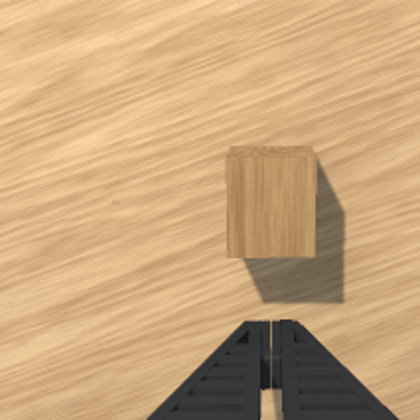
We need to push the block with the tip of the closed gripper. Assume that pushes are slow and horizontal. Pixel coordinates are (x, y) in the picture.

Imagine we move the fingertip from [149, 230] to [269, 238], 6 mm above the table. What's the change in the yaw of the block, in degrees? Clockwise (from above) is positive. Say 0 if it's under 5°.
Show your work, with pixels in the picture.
In the picture, it goes mostly right.
The center of mass is at [271, 199].
The push's line passes below the center of mass.
Pushing right, below the center of mass, turns it counterclockwise.
Answer: -50
